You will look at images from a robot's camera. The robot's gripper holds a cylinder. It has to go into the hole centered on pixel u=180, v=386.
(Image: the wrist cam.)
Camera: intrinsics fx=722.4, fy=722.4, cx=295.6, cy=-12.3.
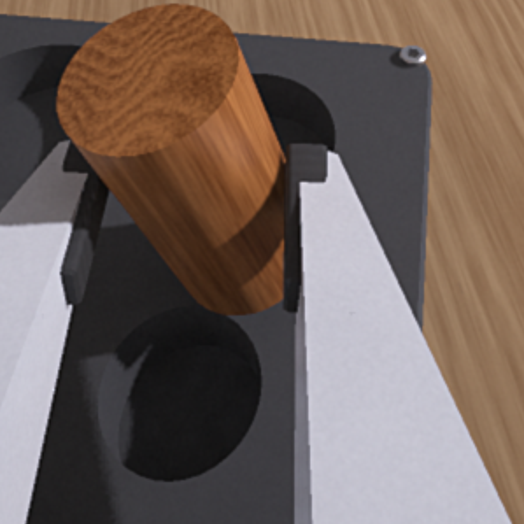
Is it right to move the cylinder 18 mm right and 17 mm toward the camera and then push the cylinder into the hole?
Not yet. That move goes the wrong way. Tilt the cylinder's top 10 degrees right, pivoting on its tip. Move the cylinder 18 mm left and 17 mm toward the camera. Then slide it straight in.
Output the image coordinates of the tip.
(245, 244)
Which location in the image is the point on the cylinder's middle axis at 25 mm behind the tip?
(208, 181)
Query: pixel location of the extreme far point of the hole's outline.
(164, 311)
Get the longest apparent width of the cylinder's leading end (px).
143 px
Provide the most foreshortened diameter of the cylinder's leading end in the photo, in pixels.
123 px
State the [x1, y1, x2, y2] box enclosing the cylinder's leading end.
[179, 182, 312, 315]
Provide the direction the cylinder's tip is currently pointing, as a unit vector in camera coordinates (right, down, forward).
[0.20, 0.69, 0.69]
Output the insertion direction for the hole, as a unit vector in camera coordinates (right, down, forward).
[0.06, 0.77, 0.64]
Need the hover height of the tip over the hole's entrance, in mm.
9 mm
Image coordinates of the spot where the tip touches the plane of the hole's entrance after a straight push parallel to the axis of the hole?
(249, 268)
